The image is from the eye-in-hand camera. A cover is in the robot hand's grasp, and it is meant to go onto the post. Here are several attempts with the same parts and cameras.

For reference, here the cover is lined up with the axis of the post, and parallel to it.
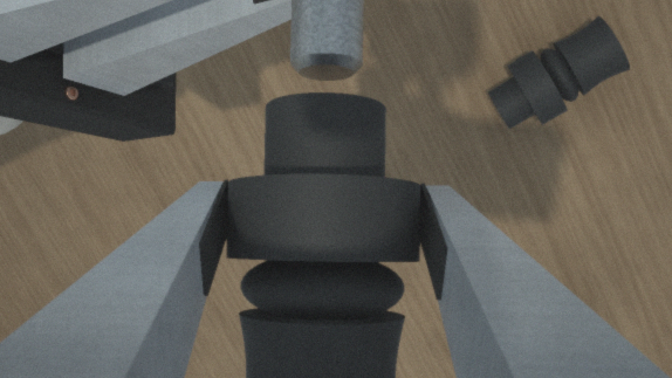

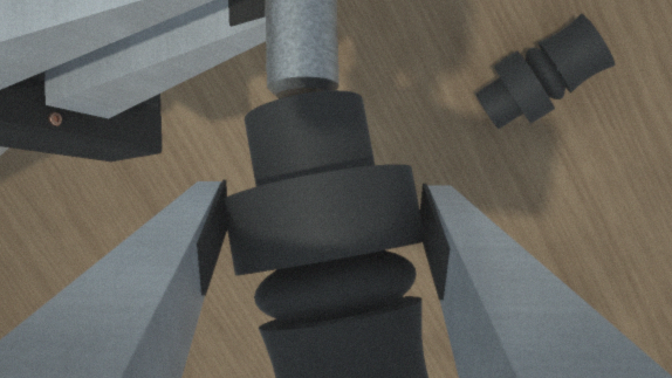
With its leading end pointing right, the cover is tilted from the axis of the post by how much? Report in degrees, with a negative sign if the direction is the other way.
-8.7
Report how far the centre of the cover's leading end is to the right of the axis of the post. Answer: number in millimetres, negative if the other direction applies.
0
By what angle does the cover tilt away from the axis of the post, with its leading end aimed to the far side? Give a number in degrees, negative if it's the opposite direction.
0.4
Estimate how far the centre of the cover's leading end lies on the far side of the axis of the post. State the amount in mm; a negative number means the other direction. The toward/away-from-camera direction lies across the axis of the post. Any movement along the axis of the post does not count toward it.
-1
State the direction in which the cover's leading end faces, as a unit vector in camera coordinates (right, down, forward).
[-0.18, -0.98, 0.05]

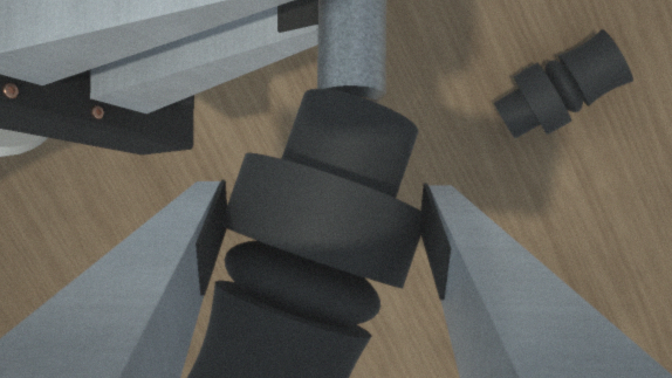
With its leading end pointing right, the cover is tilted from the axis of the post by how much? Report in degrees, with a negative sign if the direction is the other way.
18.0
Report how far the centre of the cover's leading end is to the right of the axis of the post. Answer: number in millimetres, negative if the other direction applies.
3
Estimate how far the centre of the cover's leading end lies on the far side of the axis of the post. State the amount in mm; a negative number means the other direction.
-8
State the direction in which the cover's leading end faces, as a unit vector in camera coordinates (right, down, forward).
[0.33, -0.94, 0.03]

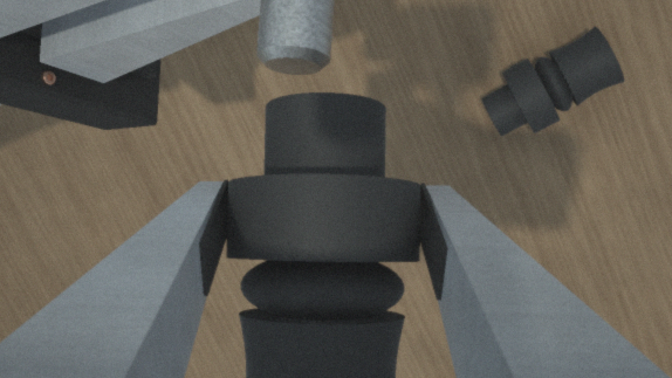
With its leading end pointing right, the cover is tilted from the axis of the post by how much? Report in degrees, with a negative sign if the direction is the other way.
-2.6
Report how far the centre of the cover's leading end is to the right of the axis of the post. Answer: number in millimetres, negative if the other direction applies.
8
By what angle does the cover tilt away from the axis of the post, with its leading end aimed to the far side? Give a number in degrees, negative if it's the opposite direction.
0.0
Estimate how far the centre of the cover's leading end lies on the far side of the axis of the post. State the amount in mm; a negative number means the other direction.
2
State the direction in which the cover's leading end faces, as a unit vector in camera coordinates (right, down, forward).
[0.02, -1.00, 0.05]
